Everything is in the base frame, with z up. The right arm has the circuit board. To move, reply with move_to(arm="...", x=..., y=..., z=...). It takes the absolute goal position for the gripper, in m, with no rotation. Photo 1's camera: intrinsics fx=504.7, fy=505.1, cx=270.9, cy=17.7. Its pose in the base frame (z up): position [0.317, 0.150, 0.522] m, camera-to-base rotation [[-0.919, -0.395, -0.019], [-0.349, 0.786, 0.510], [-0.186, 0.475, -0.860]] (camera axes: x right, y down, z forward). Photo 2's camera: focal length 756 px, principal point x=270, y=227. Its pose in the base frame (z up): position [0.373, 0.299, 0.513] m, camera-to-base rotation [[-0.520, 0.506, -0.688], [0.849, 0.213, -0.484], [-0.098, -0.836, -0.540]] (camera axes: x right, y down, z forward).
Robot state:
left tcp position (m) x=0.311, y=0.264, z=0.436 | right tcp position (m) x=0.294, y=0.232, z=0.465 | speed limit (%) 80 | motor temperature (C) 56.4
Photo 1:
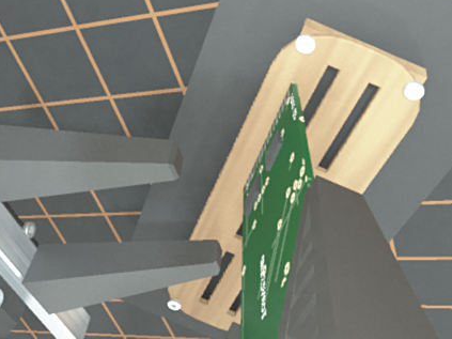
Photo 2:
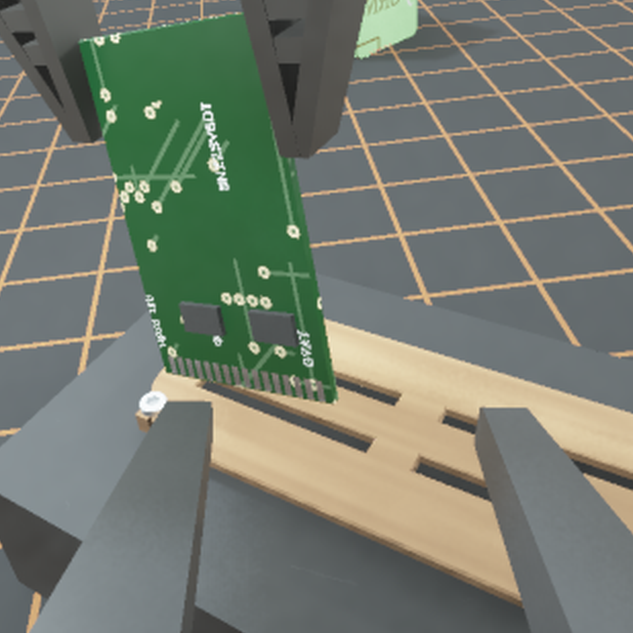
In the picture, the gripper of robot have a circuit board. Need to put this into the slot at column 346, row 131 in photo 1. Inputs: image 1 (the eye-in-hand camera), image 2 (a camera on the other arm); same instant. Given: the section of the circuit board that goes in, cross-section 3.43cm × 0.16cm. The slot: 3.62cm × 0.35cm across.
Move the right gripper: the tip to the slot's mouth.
move_to(arm="right", x=0.273, y=0.232, z=0.451)

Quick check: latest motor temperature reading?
56.4 C
